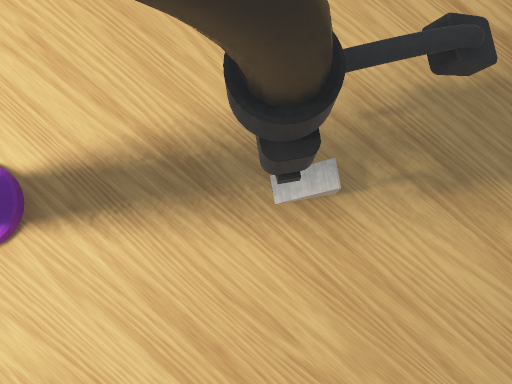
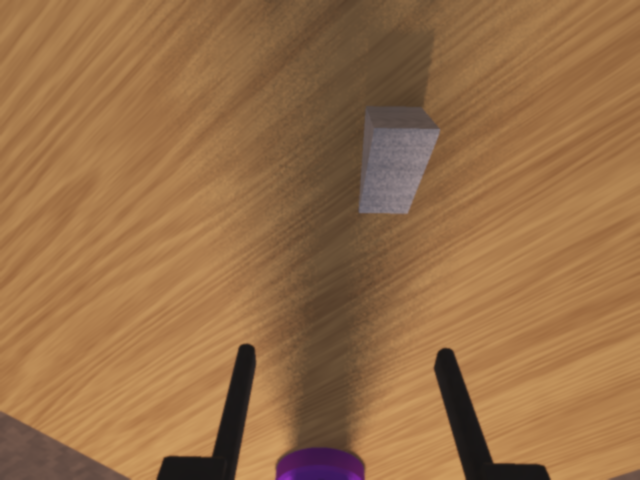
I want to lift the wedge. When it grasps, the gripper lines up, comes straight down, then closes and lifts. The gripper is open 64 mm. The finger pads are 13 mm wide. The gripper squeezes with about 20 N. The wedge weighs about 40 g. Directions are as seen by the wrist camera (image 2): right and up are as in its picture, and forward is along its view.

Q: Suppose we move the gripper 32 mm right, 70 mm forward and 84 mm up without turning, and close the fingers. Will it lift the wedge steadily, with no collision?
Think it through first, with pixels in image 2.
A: Open fingertips: (336, 159) and (456, 161)
Their height above the table: 19 mm
Way in: clear.
The fingers overlap it by 14 mm from their tips.
Width at the pads: 29 mm
Once gripped, the pads press on it head-on.
Weight: about 40 g
Center of mass: (392, 155), 1 mm horizontally from the middle of where it's gripped
The pads can hold that.
Answer: Yes

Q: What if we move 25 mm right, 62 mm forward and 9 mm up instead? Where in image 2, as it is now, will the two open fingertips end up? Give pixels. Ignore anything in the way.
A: (323, 302) and (448, 305)

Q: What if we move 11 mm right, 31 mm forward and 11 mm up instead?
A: (293, 308) and (439, 311)

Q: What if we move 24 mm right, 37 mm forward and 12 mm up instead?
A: (322, 303) and (463, 306)

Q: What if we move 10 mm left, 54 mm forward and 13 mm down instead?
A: (254, 348) and (383, 351)
